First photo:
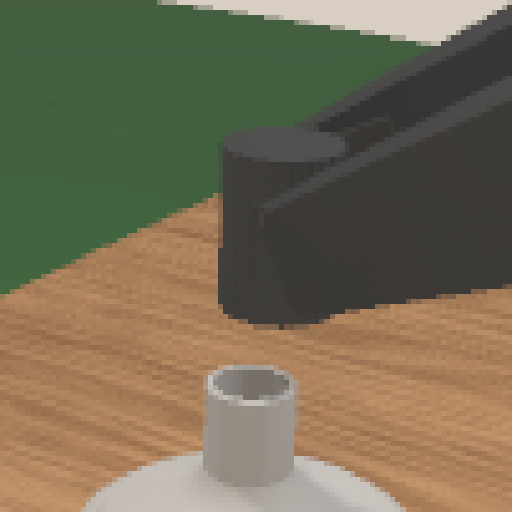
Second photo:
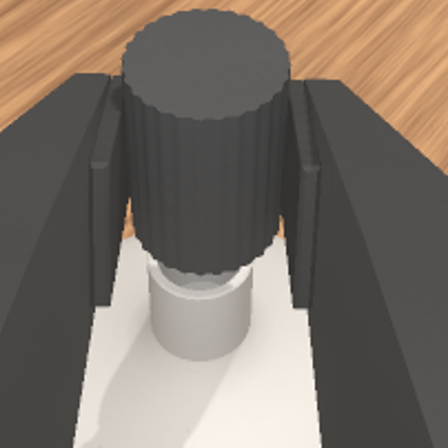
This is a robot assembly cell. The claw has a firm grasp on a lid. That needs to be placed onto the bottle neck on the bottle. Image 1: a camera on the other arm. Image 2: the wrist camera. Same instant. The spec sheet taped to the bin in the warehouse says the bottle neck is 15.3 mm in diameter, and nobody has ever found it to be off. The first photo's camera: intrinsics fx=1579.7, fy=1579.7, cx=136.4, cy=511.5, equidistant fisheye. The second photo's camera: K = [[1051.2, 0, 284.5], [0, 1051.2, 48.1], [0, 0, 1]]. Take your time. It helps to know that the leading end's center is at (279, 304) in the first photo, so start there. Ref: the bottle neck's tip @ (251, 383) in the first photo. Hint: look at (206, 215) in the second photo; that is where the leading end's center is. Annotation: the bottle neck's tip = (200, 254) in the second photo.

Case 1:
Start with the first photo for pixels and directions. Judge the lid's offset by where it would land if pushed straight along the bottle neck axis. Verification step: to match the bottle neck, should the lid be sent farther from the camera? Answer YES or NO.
NO
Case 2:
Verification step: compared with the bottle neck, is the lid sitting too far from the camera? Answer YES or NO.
YES
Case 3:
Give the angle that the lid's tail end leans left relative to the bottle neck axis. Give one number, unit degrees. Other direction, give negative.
0
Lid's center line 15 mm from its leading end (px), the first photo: (281, 217)
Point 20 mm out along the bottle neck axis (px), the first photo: (254, 269)
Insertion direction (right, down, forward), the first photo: [0.01, 0.87, 0.50]
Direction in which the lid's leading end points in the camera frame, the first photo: [0.01, 0.87, 0.50]
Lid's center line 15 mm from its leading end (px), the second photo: (206, 135)
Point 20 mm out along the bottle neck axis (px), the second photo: (199, 158)
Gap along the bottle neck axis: 14 mm
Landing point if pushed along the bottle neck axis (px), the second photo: (206, 278)
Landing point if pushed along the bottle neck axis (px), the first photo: (276, 380)
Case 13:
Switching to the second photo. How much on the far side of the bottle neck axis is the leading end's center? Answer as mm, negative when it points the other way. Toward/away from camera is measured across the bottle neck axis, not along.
-4
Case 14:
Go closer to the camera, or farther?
Farther.
